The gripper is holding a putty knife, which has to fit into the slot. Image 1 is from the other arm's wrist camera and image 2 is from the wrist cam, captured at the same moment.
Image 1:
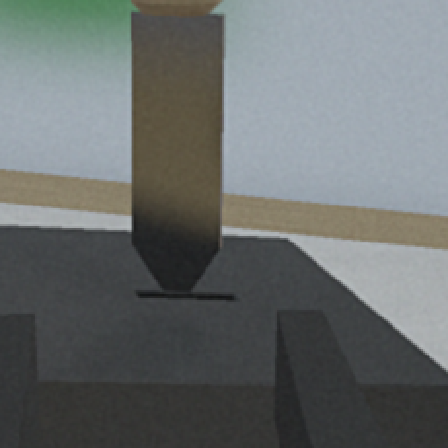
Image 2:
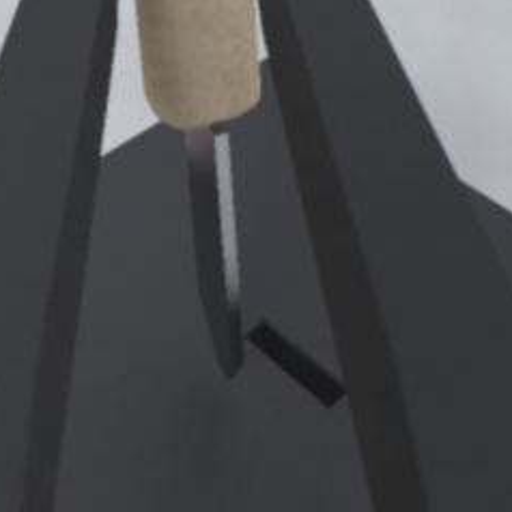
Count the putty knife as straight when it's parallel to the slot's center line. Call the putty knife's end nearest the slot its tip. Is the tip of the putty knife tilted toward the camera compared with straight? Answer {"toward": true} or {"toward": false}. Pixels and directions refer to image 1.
{"toward": false}
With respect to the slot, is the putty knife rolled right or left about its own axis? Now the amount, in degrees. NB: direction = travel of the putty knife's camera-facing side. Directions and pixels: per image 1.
25° left
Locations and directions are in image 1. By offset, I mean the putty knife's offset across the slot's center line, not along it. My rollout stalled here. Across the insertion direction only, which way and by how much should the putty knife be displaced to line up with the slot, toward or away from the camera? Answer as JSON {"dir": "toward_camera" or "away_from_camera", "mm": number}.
{"dir": "away_from_camera", "mm": 11.8}
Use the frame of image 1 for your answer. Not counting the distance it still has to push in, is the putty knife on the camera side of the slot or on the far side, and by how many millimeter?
On the camera side, 11.8 mm.
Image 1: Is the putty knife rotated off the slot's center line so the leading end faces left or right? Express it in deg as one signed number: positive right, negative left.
5
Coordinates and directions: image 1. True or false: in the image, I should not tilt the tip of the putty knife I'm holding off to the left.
False
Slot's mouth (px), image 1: (187, 295)
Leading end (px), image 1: (176, 290)
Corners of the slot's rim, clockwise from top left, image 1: (136, 290), (232, 293), (237, 300), (140, 296)
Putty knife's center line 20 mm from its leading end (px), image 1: (177, 175)
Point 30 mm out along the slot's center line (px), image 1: (202, 129)
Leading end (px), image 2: (224, 367)
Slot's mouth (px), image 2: (294, 361)
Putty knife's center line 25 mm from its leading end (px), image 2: (213, 232)
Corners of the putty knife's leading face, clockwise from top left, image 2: (215, 355), (221, 354), (232, 378), (226, 380)
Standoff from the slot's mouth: 3.7 mm
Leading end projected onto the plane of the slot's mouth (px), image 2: (223, 385)
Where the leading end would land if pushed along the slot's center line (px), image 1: (174, 311)
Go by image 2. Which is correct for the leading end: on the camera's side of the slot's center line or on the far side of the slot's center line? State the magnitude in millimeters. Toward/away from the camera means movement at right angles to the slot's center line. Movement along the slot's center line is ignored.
5.4 mm to the camera's side
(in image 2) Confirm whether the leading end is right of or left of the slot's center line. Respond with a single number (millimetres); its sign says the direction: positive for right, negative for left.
-10.7
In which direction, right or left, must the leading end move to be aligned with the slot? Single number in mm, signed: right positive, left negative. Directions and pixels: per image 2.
10.7
